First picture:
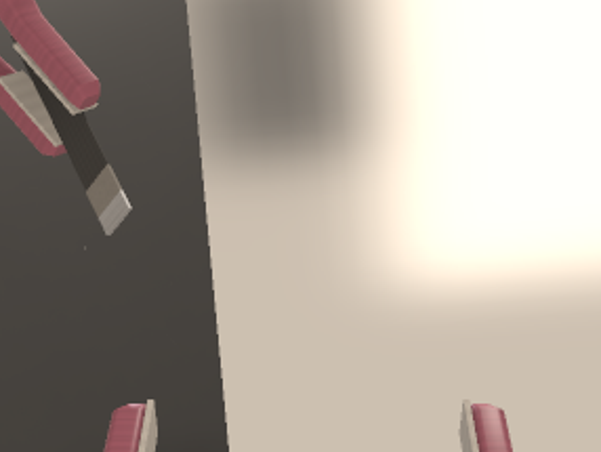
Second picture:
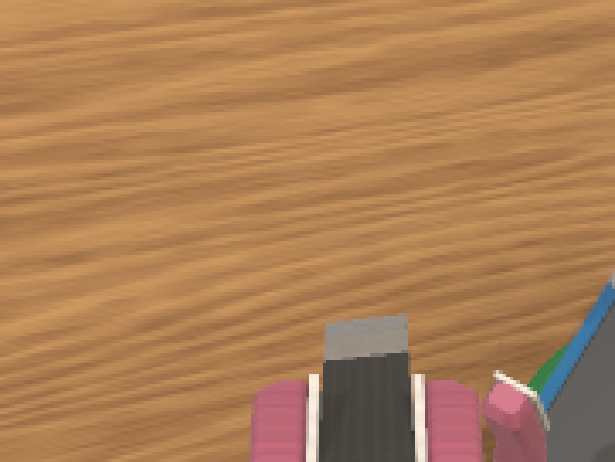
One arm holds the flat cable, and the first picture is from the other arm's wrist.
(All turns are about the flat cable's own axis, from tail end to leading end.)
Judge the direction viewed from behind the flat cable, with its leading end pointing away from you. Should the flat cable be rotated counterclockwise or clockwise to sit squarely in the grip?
Clockwise
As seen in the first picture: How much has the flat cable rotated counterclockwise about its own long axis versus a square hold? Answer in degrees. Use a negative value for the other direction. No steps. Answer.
-7
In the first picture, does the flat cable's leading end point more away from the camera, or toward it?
Toward
